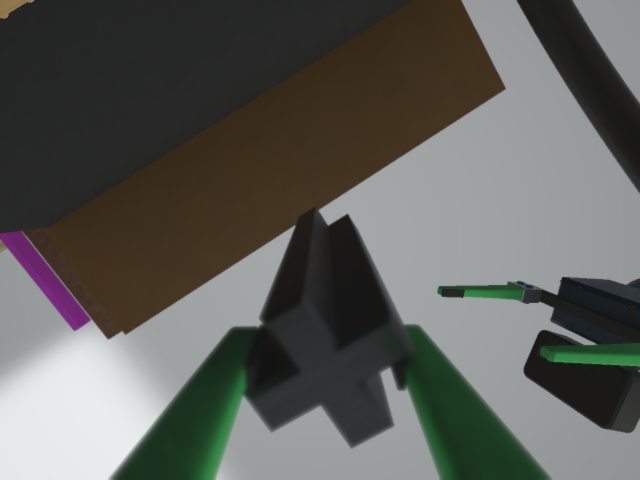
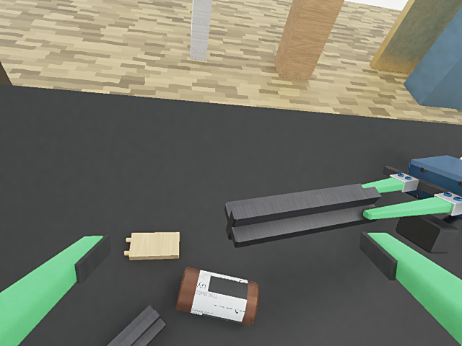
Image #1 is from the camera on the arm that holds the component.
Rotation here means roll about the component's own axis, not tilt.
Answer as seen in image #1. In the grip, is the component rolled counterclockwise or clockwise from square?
Counterclockwise
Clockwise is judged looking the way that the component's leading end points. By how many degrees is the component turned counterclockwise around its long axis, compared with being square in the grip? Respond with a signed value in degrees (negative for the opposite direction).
31
